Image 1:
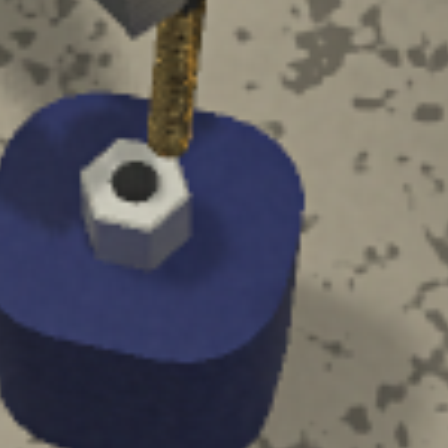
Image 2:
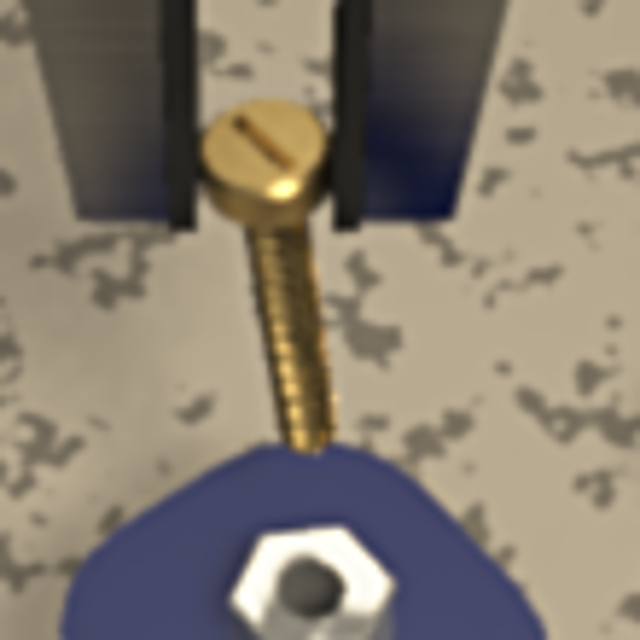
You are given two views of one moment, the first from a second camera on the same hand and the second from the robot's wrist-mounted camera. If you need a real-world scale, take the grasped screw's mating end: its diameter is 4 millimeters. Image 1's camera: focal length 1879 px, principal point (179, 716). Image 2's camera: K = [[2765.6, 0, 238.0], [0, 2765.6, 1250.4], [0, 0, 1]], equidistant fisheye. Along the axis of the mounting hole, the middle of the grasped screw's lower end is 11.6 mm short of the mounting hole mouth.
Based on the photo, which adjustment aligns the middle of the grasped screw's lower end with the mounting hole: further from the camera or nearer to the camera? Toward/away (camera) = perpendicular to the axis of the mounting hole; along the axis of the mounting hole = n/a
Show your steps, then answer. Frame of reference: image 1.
Image 1: tip at (167, 142), mounting hole at (135, 181)
Image 2: tip at (308, 430), mounting hole at (312, 589)
Let g be the gap along the axis, d the offset away from image 1's camera, and s the offset to the right in image 1
s ≈ 3.2 mm
In image 1 it looks 3.4 mm out along the axis: 0.57 g + 0.82 d - 0.01 s = 3.4
In image 2 it looks 10.4 mm out along the axis: 0.53 g - 0.67 d + 0.52 s = 10.4
Solving: g = 11.6 mm, d = -3.9 mm
So: Further
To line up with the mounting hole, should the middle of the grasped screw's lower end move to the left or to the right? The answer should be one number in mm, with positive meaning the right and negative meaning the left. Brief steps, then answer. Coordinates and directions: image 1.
Tip at (167, 142), mounting hole at (135, 181)
Gap along the axis ≈ 11.6 mm
Pushed straight in, it lands at (167, 215)
Its miss has a component of 32.2 px to the right
Scale that way ≈ 10.16 px/mm
Offset = 32.2 / 10.16 = 3.2 mm
So: -3.2
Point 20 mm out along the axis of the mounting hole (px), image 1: (131, 48)
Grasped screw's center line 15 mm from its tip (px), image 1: (180, 28)
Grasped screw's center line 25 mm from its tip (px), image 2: (270, 183)
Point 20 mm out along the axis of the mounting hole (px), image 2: (311, 418)
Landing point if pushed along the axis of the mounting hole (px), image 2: (309, 527)
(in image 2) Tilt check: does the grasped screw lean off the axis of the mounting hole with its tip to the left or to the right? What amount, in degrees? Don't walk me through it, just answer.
Right, 5 degrees
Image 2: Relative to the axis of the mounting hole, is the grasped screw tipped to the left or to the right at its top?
Left
